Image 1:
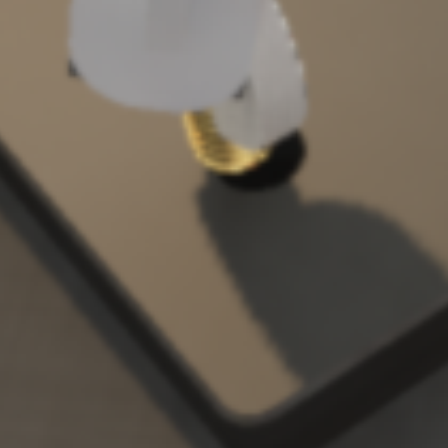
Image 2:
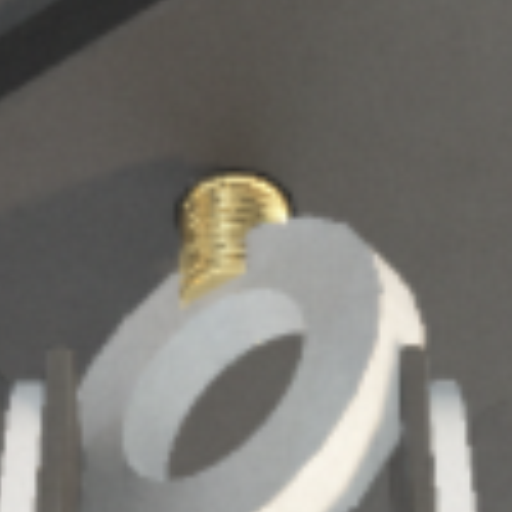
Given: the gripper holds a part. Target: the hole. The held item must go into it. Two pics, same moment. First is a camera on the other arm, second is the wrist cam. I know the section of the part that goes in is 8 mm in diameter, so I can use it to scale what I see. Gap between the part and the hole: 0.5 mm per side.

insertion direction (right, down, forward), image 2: [-0.01, -0.47, 0.88]
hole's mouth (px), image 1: (258, 153)
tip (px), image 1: (233, 140)
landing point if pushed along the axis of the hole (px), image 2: (235, 195)

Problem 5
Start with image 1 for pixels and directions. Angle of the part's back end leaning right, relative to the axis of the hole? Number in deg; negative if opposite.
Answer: 0
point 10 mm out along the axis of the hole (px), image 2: (235, 306)
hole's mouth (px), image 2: (235, 216)
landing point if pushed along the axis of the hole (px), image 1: (237, 154)
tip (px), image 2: (235, 214)
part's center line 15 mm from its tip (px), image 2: (234, 356)
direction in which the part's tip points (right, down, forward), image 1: [-0.03, 0.55, 0.83]
